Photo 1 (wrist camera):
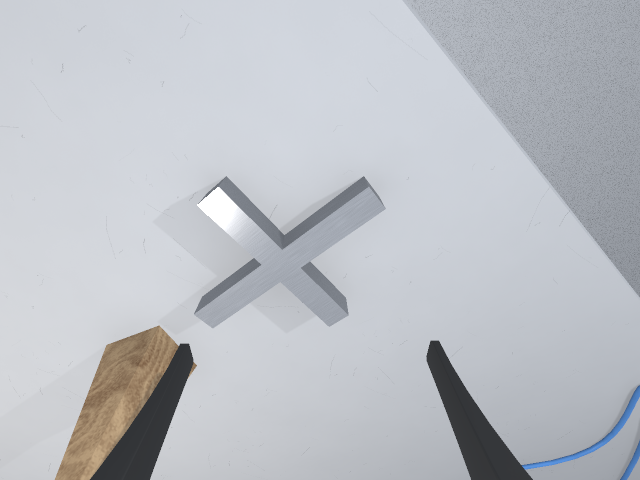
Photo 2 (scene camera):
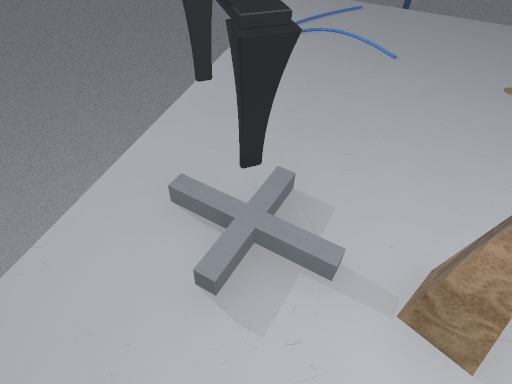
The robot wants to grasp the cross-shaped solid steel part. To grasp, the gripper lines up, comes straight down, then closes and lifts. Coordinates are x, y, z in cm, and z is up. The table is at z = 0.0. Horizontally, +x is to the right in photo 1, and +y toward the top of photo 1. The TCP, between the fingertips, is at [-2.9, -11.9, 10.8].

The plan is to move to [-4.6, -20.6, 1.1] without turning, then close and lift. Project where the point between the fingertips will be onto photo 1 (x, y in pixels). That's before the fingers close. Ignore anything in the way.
[292, 330]

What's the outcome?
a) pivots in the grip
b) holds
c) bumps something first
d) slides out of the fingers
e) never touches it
e

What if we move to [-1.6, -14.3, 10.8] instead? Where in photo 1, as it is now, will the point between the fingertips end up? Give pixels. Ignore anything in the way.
[338, 385]

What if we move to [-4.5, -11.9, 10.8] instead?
[275, 351]

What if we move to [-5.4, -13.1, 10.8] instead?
[256, 369]

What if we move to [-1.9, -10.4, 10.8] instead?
[335, 323]
